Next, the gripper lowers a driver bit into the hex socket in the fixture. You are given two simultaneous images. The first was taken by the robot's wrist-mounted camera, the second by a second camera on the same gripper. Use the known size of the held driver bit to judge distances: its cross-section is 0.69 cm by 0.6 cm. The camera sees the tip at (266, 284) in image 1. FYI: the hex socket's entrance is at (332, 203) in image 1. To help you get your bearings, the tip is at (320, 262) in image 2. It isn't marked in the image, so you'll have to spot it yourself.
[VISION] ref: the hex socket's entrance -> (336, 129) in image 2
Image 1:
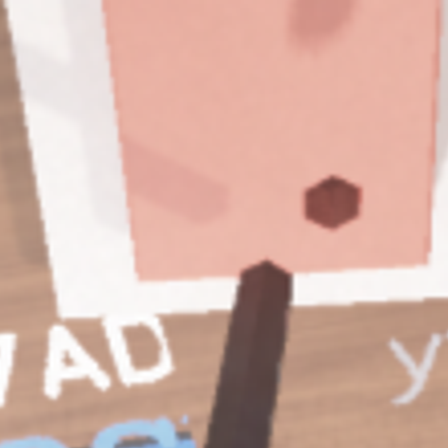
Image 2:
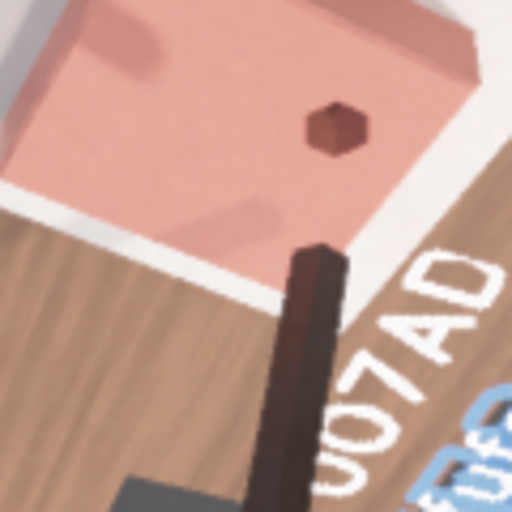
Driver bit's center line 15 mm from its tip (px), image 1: (253, 359)
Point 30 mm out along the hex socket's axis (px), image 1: (347, 372)
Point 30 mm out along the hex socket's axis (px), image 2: (344, 342)
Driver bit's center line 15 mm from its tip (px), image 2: (300, 374)
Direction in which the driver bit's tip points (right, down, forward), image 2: [0.17, -0.78, 0.60]
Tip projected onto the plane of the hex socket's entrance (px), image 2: (318, 191)
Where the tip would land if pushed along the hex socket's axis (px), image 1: (264, 227)
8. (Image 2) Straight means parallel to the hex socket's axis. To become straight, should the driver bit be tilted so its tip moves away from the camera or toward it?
It should be tilted so its tip moves away from the camera.
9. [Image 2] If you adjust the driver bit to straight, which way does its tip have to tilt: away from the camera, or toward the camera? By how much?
Away from the camera, 2.4 degrees
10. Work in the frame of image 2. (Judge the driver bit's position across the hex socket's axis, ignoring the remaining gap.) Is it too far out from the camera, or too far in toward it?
Too far out from the camera, 8.1 mm.
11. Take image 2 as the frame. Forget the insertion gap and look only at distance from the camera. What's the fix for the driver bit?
Move it toward the camera.
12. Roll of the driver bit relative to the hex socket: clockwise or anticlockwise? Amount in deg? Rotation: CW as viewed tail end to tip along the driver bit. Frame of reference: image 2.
4.0° clockwise
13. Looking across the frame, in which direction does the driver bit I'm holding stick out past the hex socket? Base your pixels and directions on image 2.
To the left.
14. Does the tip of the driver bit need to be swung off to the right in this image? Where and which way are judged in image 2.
No.
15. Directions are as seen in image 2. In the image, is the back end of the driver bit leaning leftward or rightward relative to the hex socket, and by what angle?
Leftward, 8.5°
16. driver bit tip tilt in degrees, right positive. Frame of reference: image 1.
6.3
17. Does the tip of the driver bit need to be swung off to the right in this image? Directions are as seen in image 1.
No.
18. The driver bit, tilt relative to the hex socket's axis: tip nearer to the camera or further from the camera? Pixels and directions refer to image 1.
Further
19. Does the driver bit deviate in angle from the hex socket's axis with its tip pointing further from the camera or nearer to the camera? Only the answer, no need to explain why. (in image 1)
Further
